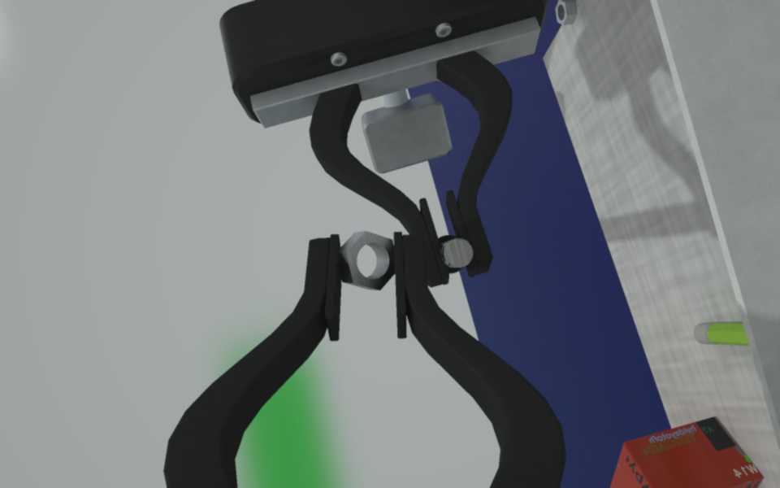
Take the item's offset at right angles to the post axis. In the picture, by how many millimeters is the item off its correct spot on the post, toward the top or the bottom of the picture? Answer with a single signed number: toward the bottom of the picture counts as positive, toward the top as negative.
+2.2 mm
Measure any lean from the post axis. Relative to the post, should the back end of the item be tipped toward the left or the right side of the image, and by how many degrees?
Toward the left side, 28 degrees
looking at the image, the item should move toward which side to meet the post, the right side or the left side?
the right side
